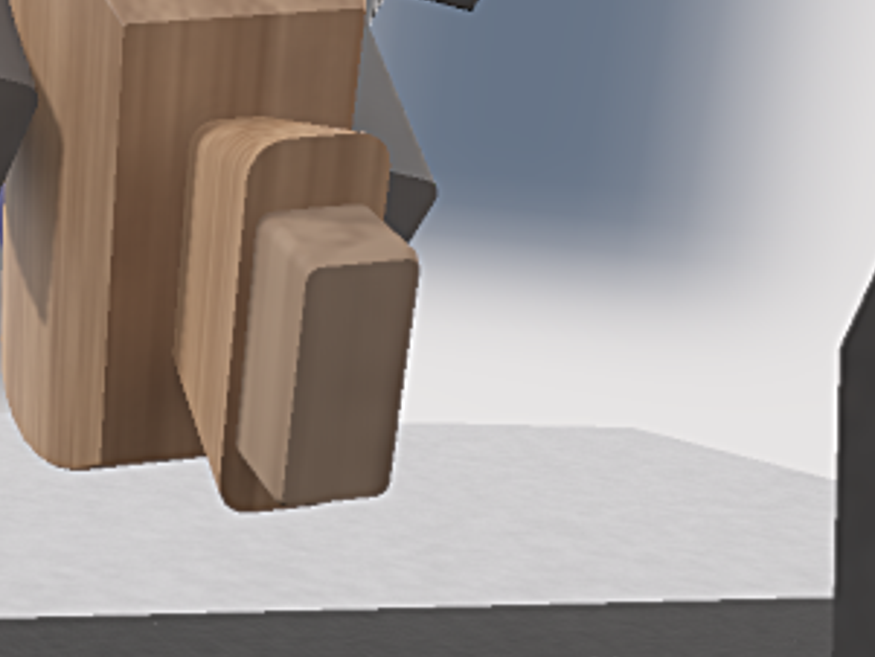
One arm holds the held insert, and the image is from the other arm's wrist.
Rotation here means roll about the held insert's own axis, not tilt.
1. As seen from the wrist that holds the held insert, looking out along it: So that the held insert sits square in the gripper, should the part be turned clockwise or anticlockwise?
Anticlockwise

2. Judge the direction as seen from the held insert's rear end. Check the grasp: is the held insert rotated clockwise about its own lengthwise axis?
Yes

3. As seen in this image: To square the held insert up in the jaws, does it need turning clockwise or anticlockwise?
Clockwise
